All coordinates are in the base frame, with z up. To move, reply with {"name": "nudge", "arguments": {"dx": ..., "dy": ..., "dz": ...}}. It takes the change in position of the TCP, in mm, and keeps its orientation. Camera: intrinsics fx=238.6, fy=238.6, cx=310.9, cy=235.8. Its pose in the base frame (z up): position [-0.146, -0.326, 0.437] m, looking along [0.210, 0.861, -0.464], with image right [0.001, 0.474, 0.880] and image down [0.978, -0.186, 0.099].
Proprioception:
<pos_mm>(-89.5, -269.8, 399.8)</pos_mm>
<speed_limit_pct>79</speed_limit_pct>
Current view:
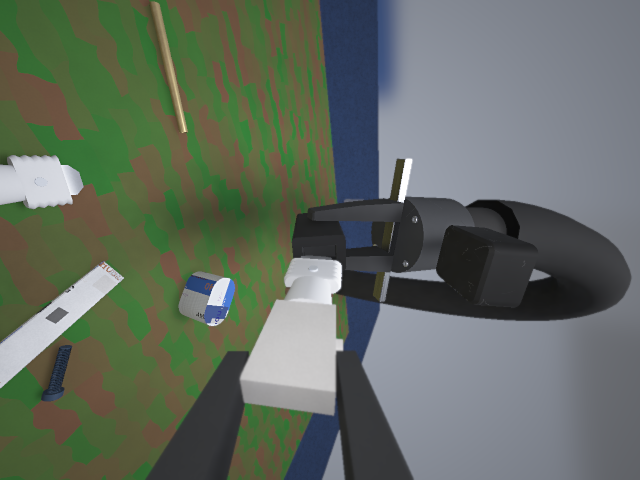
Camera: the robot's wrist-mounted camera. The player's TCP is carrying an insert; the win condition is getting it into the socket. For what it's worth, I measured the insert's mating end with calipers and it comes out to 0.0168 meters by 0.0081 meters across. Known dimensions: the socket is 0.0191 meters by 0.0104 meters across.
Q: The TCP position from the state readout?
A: (-89.5, -269.8, 399.8)

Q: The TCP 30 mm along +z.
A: {"name": "nudge", "arguments": {"dx": 0.0, "dy": 0.0, "dz": 30.0}}
